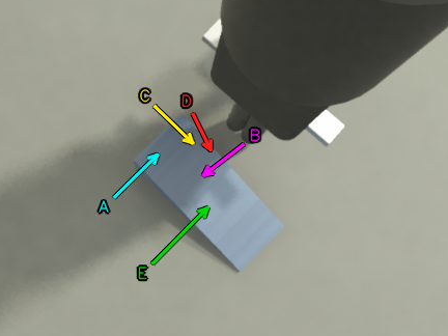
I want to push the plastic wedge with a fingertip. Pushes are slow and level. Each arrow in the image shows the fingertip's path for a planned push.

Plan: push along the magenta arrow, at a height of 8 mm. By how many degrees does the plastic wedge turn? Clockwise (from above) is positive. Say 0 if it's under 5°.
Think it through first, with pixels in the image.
The push goes from (243, 144) to (203, 175).
In the image, it goes mostly left.
The center of mass is at (195, 181).
The push's line passes through the center of mass.
Pushing left, through the center of mass, slides it with almost no turn.
Answer: 0
